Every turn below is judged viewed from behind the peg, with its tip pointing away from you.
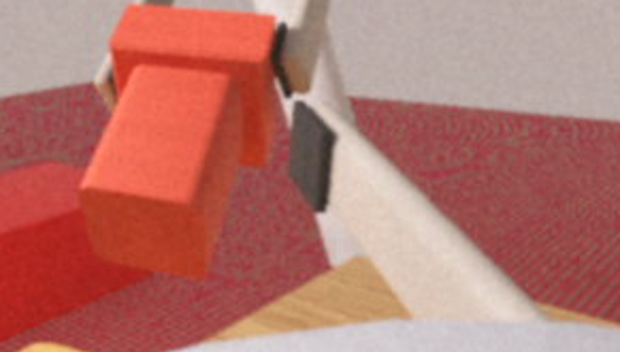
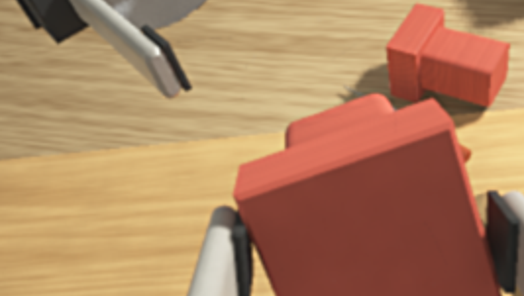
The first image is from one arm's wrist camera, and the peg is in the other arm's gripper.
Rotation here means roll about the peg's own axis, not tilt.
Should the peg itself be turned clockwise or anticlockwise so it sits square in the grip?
Clockwise

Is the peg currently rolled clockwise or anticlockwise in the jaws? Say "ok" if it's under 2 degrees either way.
Anticlockwise
